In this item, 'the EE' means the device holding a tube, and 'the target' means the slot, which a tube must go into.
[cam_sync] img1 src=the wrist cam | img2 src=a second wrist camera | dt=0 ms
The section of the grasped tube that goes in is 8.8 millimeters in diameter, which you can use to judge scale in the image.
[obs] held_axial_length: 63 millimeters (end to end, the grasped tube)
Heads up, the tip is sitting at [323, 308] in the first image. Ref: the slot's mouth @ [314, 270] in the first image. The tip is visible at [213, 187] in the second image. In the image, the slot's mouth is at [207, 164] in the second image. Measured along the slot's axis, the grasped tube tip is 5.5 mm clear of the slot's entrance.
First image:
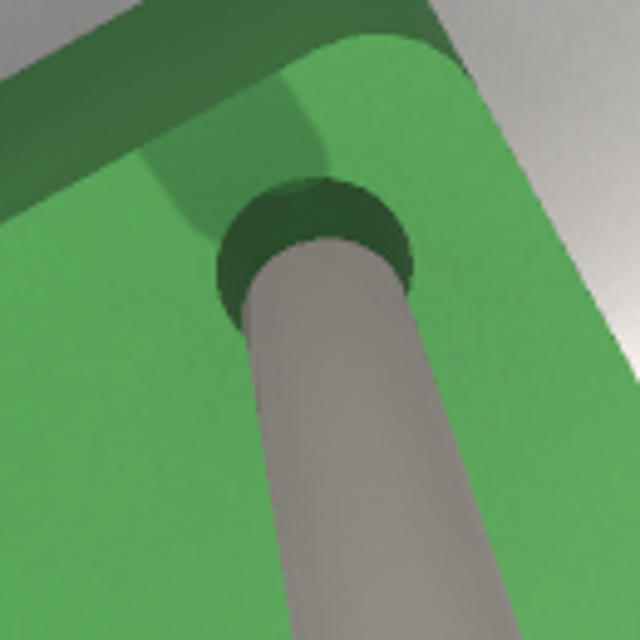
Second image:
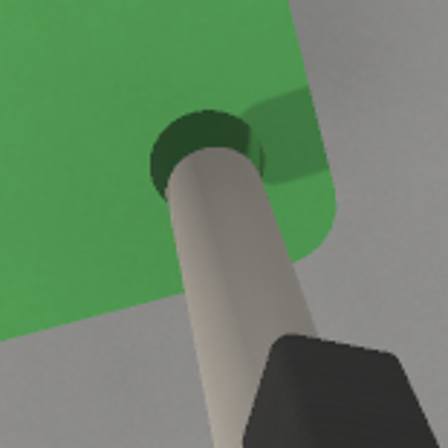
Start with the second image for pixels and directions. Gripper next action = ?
It's lined up and straight, so guide it straight in.
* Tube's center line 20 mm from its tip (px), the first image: [365, 479]
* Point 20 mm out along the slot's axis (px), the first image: [353, 425]
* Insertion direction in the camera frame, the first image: [-0.02, -0.32, 0.95]
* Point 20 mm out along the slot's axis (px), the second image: [233, 259]
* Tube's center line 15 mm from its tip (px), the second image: [233, 261]
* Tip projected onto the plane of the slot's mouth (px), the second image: [206, 164]
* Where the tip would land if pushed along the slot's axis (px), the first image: [314, 271]
